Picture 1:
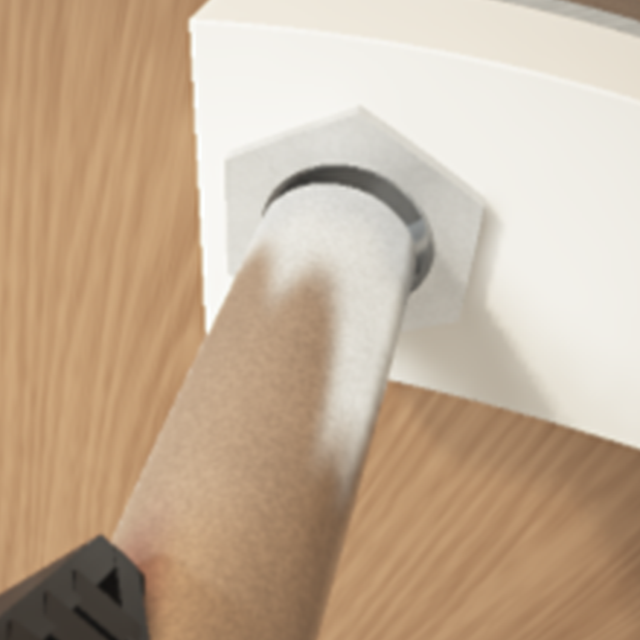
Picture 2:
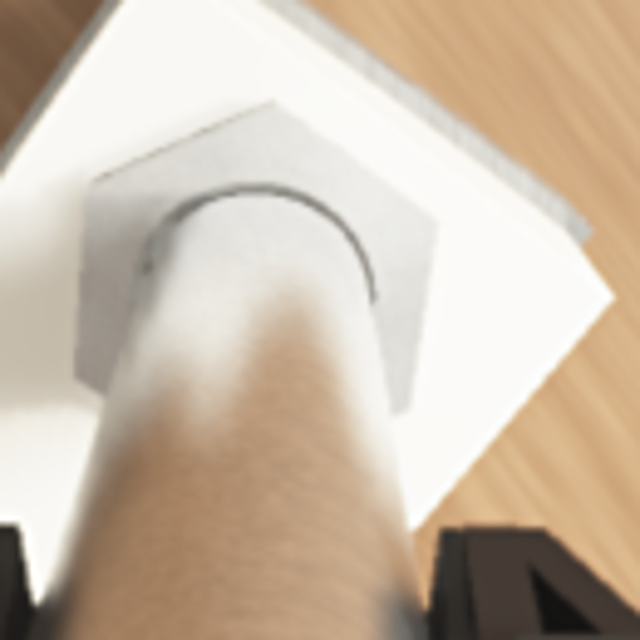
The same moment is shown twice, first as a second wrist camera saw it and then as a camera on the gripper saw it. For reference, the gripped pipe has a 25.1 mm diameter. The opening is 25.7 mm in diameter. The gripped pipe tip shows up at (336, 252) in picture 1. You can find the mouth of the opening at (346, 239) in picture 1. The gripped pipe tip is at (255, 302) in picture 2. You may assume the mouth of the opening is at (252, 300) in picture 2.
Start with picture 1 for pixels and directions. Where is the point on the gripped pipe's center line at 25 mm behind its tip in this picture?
(300, 351)

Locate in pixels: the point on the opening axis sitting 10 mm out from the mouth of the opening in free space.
(334, 274)

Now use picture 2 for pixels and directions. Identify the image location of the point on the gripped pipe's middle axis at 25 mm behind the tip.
(250, 376)

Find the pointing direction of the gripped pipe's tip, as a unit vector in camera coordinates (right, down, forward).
[0.03, -0.47, 0.88]

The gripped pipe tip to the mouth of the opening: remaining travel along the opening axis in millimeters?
4 mm

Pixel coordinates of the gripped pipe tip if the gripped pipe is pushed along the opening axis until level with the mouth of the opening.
(256, 293)

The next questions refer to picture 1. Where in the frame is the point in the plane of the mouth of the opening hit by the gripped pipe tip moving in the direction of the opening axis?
(340, 239)

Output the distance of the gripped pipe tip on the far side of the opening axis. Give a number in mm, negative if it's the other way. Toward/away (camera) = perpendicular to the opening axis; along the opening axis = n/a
0
